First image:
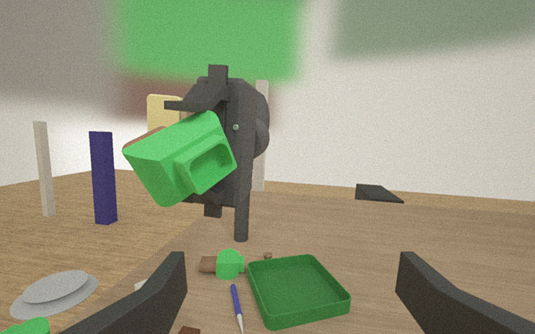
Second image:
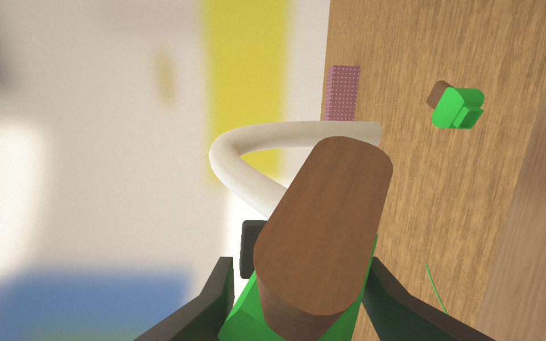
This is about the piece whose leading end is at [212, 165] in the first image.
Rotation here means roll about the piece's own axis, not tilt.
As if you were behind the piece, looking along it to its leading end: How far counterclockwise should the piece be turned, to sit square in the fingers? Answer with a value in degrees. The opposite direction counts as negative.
28
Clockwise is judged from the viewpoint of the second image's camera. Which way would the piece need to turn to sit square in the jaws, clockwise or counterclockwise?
Counterclockwise
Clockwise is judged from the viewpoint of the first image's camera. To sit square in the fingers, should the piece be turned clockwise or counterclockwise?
Clockwise
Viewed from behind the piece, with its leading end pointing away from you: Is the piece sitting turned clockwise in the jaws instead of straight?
Yes
